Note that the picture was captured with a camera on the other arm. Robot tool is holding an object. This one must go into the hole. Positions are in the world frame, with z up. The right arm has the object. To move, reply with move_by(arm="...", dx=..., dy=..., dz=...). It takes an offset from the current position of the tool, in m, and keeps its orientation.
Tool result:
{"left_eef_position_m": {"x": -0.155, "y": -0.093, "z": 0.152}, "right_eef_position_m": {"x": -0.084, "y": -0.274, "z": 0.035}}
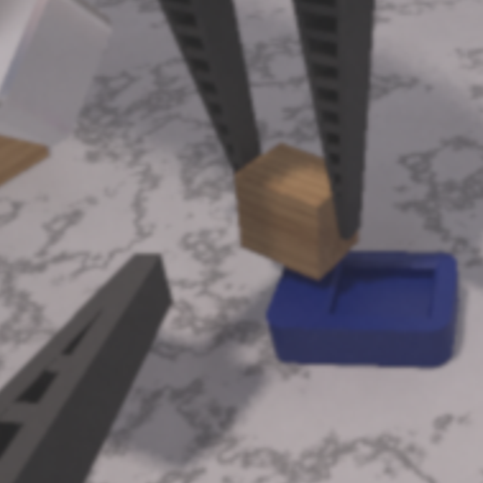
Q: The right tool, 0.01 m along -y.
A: move_by(arm="right", dx=0.000, dy=-0.010, dz=0.000)
